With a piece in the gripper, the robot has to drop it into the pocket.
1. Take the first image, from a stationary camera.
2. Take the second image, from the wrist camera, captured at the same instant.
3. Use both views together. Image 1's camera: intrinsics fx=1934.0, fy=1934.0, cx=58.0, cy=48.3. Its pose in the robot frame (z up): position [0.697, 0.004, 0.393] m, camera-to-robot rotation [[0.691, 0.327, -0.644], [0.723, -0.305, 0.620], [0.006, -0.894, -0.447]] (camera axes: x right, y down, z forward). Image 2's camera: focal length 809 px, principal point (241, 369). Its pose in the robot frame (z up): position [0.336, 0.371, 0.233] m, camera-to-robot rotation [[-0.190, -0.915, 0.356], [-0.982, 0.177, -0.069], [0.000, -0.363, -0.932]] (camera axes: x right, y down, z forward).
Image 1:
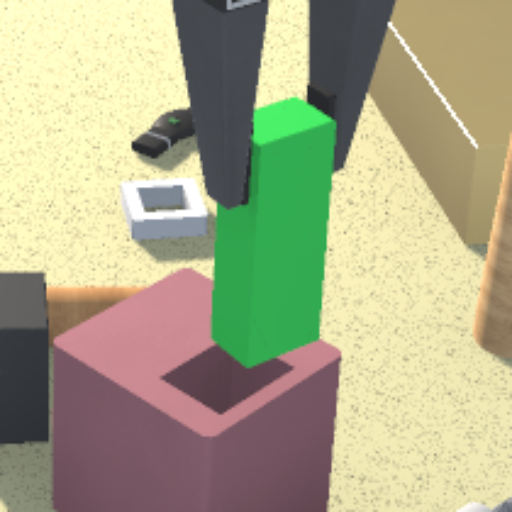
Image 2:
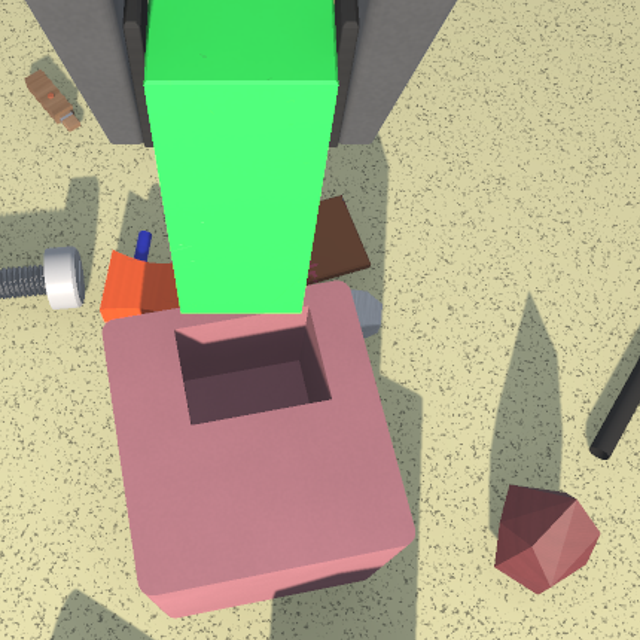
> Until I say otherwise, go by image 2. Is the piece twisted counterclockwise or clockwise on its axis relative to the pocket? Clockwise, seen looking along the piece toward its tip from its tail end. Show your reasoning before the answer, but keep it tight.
Across its tip, its midline runs from (182, 278) to (300, 278)
Matched to the pocket, that would run from (182, 288) to (298, 268)
So it's rolled about 11° clockwise
Answer: clockwise

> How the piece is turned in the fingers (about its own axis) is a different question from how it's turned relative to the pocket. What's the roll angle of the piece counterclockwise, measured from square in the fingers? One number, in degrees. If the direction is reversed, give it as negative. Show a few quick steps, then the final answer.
Across its tip, its midline runs from (182, 278) to (300, 278)
Square in the fingers, that would run from (182, 278) to (300, 278)
So it's rolled about 0°
Answer: 0

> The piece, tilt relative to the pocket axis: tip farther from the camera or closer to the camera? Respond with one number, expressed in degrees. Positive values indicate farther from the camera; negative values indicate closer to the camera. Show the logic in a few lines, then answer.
Tip at (241, 278)
50 mm back along its center line: (241, 128)
If it were straight, that would be at (241, 128)
The difference has a component of 0.0 px closer to the camera
At about 5.28 px/mm, that's 0.0 / 5.28 = 0.0 mm
Its tail end leans asin(0.0 / 50) = 0° that way
Answer: 0

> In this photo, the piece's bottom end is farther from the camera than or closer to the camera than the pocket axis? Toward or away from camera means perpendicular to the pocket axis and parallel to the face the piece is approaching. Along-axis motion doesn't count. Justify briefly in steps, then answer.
Image 2: tip at (241, 278), pocket at (251, 363)
Image 1: tip at (264, 340), pocket at (227, 372)
Let g be the gap along the axis, d the offset away from image 2's camera, and s the offset to the right in image 2
s ≈ -2.6 mm
In image 2 it looks 18.2 mm out along the axis: 0.37 g + 0.93 d + 0.02 s = 18.2
In image 1 it looks 9.7 mm out along the axis: 0.81 g - 0.46 d - 0.36 s = 9.7
Solving: g = 17.9 mm, d = 12.5 mm
Answer: farther

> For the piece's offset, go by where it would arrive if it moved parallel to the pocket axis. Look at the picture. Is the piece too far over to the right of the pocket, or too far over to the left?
left

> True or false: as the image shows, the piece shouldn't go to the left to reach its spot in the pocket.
True

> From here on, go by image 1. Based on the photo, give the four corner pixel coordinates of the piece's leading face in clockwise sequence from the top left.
(210, 339), (281, 312), (318, 340), (247, 369)

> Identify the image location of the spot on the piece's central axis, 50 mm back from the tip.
(274, 185)

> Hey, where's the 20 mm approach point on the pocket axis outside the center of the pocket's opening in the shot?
(230, 314)

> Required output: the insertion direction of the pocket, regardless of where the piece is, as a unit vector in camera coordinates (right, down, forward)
[-0.01, 0.89, 0.45]

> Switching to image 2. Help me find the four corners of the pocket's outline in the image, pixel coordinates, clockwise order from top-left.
(173, 329), (308, 305), (332, 399), (191, 425)

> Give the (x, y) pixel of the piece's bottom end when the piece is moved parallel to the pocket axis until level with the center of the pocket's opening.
(241, 314)

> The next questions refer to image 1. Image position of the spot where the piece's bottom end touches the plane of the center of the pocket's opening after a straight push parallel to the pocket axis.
(261, 392)

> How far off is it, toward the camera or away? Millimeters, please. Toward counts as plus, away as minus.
+8.1 mm

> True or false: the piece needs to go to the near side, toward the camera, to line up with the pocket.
False
